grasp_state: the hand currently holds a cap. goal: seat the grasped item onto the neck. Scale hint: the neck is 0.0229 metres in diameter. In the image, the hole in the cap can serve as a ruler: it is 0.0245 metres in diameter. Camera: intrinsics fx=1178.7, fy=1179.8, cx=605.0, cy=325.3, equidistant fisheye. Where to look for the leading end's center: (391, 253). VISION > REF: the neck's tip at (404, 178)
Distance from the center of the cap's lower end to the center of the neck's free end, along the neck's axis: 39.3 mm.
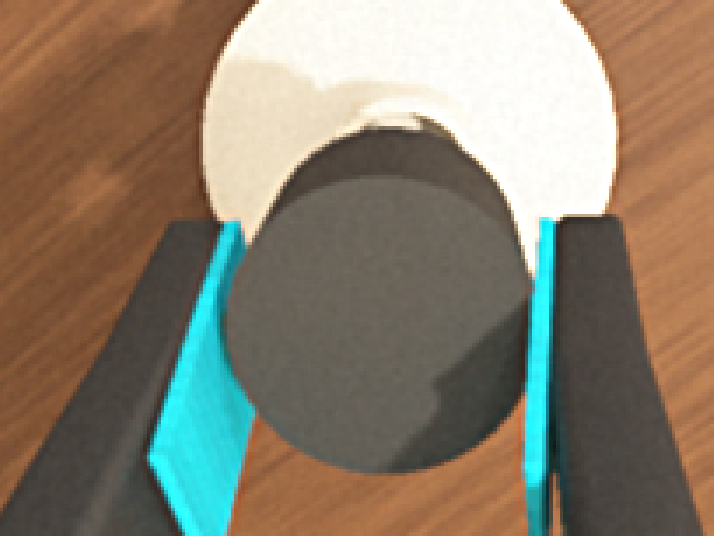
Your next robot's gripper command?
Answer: It's lined up and straight, so slide it straight on.

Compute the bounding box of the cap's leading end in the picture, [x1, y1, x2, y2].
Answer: [264, 126, 520, 374]

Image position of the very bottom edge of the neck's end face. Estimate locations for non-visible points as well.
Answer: (408, 253)

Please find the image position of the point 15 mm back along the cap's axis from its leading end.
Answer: (386, 297)

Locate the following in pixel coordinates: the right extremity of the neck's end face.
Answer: (482, 174)

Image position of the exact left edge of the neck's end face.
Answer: (327, 181)

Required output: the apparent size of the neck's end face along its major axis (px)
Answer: 156 px

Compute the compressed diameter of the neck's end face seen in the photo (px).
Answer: 152 px

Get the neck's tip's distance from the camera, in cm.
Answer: 16.6 cm

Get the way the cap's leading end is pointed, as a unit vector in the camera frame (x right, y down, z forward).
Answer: [-0.14, -0.33, 0.93]

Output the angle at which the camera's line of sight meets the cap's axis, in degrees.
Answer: 16 degrees

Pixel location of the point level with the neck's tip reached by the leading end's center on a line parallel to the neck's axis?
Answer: (401, 178)

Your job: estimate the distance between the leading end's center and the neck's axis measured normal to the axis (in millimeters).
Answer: 0 mm
